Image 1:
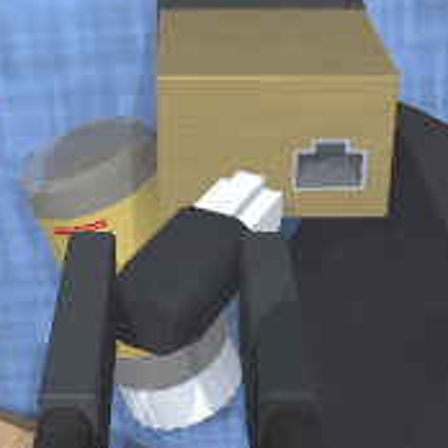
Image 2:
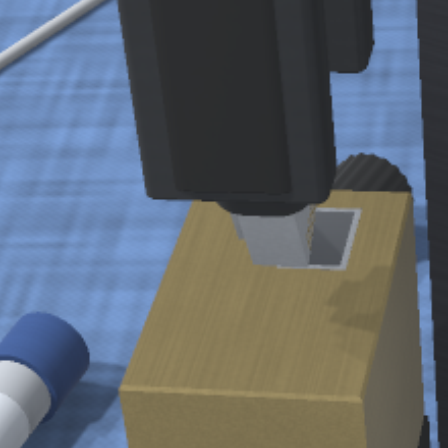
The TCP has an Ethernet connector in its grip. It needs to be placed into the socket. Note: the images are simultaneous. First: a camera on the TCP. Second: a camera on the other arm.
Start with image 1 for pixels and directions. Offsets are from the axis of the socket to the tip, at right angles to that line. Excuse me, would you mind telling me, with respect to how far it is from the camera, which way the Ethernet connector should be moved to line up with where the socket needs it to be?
Farther from the camera
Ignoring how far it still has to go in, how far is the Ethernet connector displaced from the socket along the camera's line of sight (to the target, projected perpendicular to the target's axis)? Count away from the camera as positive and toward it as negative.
-4 mm
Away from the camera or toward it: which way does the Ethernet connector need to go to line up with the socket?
away
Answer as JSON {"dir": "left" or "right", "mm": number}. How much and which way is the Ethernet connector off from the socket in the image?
{"dir": "left", "mm": 15}
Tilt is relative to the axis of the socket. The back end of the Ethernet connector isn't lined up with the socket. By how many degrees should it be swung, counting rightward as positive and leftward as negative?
+27.0°
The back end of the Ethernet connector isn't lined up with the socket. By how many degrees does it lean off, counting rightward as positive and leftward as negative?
-27.0°
